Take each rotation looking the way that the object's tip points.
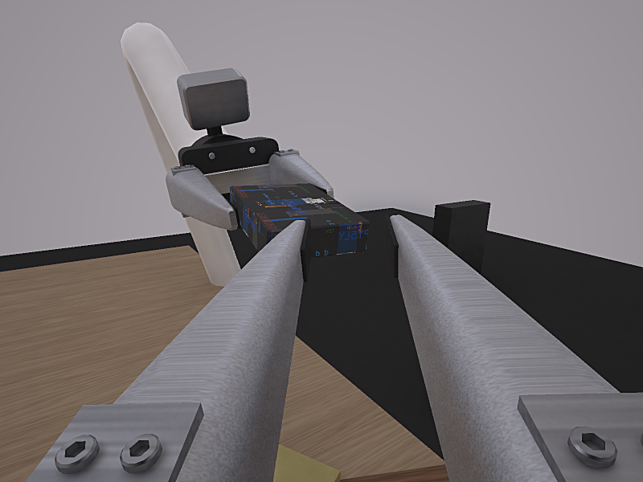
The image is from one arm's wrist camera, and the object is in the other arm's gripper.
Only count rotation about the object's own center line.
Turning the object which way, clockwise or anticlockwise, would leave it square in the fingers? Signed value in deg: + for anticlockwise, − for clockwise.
-8
